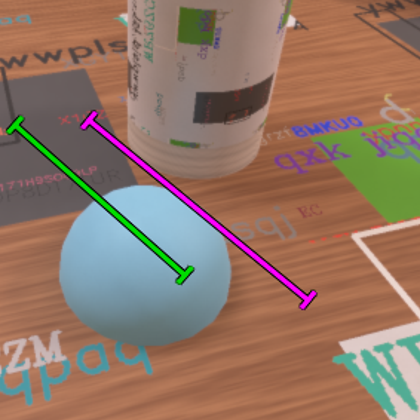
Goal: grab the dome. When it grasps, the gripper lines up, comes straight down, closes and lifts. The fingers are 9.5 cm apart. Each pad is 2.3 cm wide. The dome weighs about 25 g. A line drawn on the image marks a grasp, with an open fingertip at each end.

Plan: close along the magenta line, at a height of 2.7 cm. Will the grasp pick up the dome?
No
